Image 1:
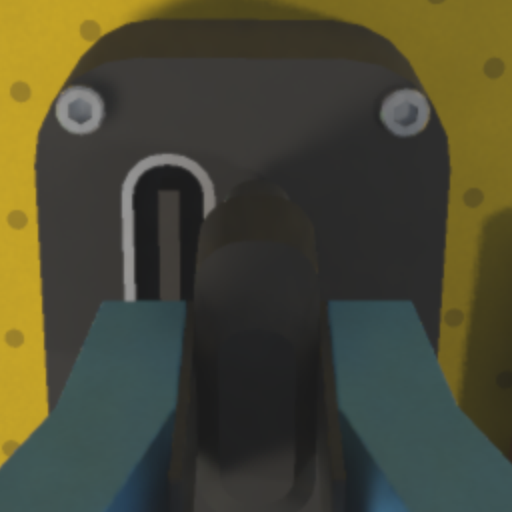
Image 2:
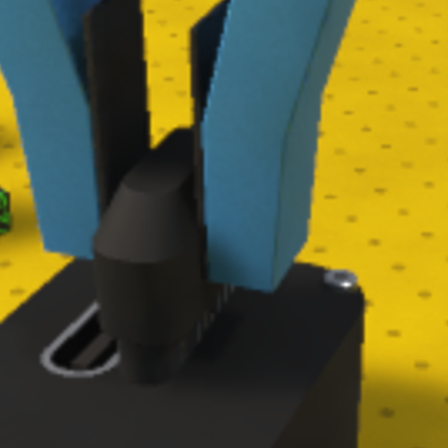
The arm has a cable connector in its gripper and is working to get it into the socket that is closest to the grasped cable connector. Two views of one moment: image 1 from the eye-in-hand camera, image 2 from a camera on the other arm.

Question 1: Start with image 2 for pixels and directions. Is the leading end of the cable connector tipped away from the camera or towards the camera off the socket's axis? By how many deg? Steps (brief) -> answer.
If it were straight, the cable connector would be seen about 61° from end-on
It's seen about 57° from end-on
Its back end leans 61 - 57 = 4° towards the camera, so its leading end points away from the camera
=> 4 degrees away
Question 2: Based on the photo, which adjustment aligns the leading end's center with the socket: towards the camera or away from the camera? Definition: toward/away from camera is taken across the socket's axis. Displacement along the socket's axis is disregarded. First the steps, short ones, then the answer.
Image 2: leading end at (183, 323), socket at (119, 318)
Image 1: leading end at (257, 305), socket at (169, 295)
Let g be the gap along the axis, d the offset away from image 2's camera, and s the offset to the right in image 2
s ≈ 8.8 mm
In image 2 it looks -1.1 mm out along the axis: 0.88 g + 0.47 d - 0.01 s = -1.1
In image 1 it looks -0.6 mm out along the axis: 0.35 g - 0.77 d - 0.54 s = -0.6
Solving: g = 1.4 mm, d = -4.8 mm
=> away
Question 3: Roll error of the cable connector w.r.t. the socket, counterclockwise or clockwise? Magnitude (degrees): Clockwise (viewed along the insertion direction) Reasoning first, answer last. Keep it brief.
Across its leading end, its midline runs from (158, 319) to (209, 328)
Matched to the socket, that would run from (158, 318) to (208, 328)
So it's rolled about 1° counterclockwise
=> 1 degree counterclockwise
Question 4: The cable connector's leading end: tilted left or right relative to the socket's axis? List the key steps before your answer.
Leading end at (183, 323)
20 mm back along its center line: (175, 195)
If it were straight, that would be at (181, 189)
The difference has a component of 6.1 px left
At about 7.68 px/mm, that's 6.1 / 7.68 = 0.8 mm
Its back end leans asin(0.8 / 20) = 2° that way, so its leading end points right
=> right
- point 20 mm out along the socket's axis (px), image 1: (158, 365)
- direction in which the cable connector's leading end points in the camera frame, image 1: [0.00, -0.47, 0.88]
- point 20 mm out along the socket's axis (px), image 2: (114, 186)
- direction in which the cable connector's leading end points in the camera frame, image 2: [-0.03, 0.84, 0.55]
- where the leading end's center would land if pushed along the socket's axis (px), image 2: (183, 333)
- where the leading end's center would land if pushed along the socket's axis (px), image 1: (257, 300)
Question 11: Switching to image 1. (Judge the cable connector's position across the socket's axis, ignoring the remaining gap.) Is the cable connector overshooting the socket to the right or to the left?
right
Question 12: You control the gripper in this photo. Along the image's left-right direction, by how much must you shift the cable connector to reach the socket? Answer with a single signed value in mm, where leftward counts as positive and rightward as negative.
+10.0 mm
